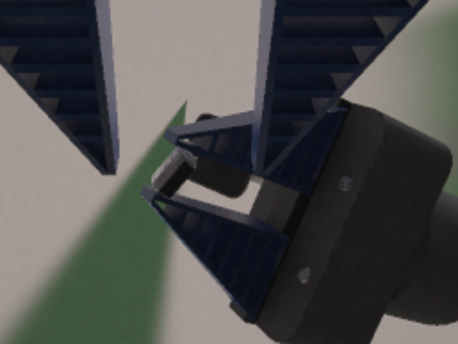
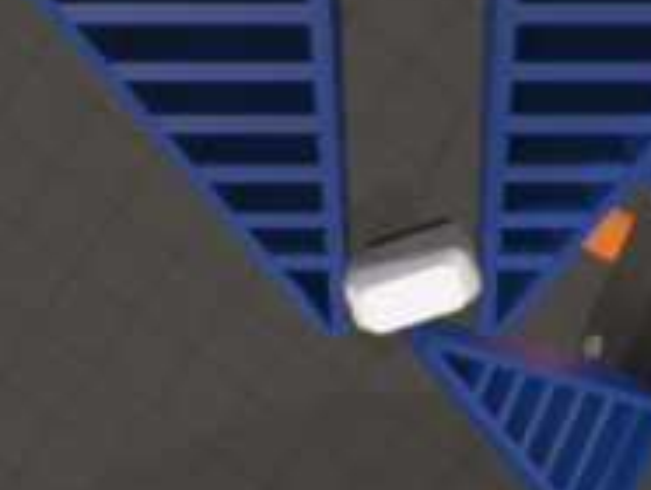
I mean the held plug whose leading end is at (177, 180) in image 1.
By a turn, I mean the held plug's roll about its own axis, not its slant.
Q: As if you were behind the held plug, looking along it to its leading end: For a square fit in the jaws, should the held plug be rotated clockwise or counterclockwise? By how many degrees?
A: Clockwise, 18 degrees

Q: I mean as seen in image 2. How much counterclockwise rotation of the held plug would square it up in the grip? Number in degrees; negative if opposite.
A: -18

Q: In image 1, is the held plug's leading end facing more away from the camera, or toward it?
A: Toward

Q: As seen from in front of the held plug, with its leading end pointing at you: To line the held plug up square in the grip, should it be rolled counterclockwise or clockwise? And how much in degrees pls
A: Counterclockwise, 18 degrees

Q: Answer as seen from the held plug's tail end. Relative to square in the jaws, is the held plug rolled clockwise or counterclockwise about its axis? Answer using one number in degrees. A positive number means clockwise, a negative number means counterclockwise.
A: -18
